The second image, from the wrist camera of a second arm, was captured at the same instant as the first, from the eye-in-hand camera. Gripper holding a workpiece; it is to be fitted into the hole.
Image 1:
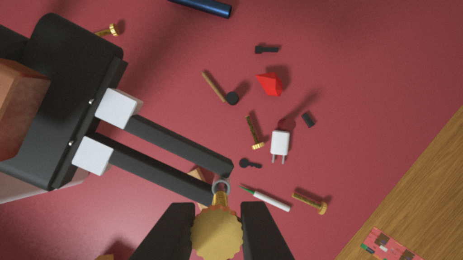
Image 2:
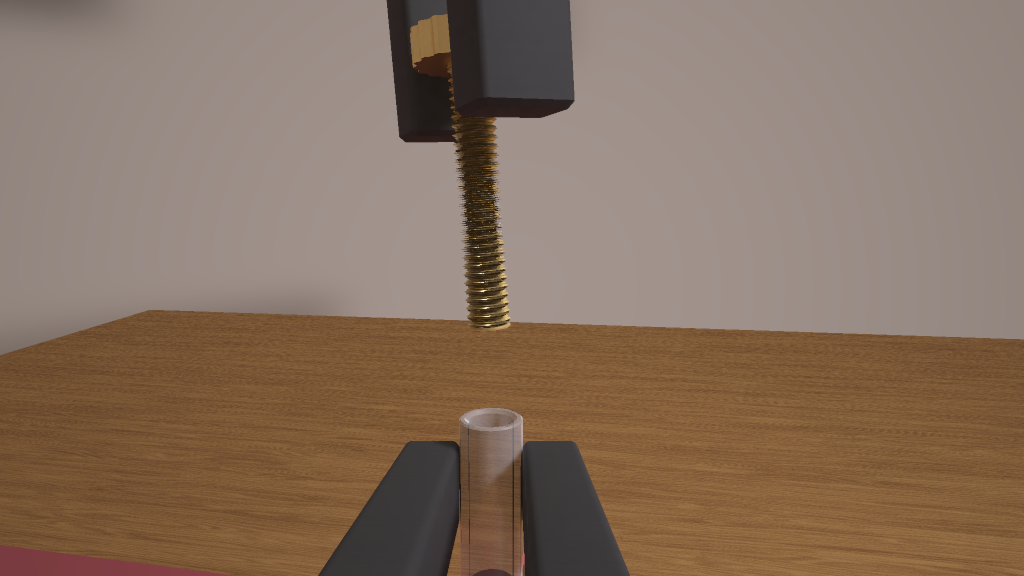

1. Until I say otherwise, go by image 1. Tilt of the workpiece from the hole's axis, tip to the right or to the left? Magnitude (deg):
0 degrees

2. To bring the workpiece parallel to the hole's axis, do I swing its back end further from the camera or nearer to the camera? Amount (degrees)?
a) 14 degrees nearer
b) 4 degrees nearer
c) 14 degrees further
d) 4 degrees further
d
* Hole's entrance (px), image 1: x=221, y=188
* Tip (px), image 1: x=220, y=197
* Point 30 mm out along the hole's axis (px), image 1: x=219, y=202
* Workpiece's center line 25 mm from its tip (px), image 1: x=219, y=208
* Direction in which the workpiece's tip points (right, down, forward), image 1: [-0.02, 0.01, 1.00]
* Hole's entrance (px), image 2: x=490, y=417
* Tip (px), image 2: x=489, y=327
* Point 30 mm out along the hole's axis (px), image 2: x=490, y=288
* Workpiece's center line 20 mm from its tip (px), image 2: x=482, y=239
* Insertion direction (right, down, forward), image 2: [0.00, 0.99, 0.11]
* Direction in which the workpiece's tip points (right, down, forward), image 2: [0.07, 0.99, 0.14]
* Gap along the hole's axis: 21.1 mm
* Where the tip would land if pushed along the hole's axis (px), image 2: x=489, y=417
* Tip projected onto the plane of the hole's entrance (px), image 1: x=221, y=188
